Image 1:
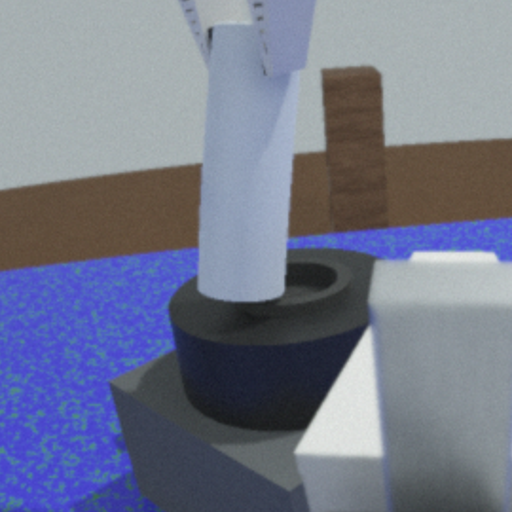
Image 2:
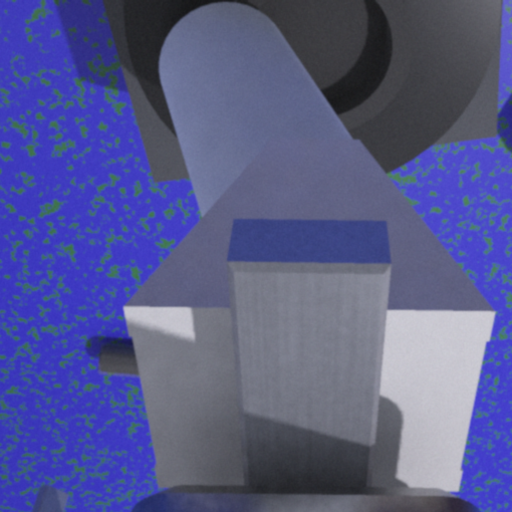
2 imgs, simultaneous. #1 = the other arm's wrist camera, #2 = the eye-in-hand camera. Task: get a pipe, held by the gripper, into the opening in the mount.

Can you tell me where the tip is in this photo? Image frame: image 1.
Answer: (241,289)
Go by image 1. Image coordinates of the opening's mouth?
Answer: (291,279)
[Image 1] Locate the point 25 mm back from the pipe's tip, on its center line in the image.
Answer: (243,226)
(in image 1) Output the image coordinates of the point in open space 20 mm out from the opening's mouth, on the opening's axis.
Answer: (286,234)
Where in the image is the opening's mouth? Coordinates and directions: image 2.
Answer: (319,51)
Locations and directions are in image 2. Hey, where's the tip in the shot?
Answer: (225,67)
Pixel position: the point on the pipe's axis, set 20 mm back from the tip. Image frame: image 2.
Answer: (240,99)
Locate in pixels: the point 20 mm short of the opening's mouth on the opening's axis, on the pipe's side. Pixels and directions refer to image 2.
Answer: (326,83)
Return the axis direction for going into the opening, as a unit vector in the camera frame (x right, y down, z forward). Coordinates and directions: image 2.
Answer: [-0.09, -0.61, 0.78]
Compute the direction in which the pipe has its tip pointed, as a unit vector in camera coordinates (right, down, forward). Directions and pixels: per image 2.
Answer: [-0.29, -0.59, 0.76]
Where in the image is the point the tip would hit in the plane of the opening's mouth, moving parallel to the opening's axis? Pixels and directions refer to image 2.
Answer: (225,60)
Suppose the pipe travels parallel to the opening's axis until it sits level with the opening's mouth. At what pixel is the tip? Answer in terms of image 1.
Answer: (242,300)
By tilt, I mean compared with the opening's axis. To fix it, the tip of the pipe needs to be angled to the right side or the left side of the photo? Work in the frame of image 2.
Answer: It needs to be angled to the right side.
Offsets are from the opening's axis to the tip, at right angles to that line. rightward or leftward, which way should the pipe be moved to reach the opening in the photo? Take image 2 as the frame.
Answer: rightward
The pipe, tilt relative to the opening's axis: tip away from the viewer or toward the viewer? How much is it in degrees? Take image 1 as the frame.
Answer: 6° toward
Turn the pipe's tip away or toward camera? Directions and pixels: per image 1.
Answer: away
